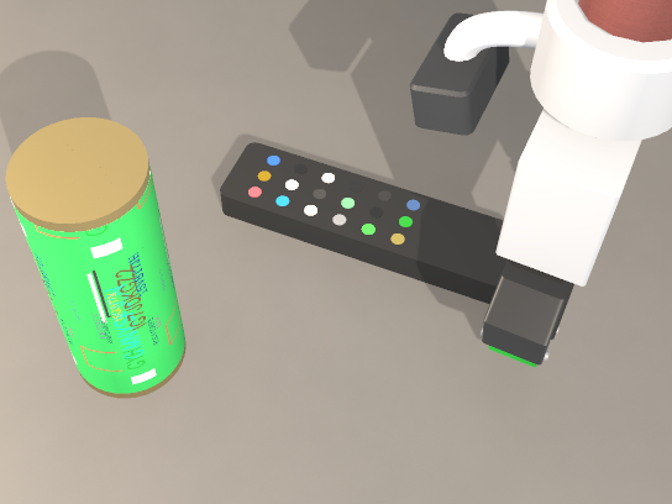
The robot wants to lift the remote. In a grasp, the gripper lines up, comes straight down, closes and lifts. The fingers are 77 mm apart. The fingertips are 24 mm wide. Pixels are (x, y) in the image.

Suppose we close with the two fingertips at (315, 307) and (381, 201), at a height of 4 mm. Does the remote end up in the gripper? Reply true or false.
false
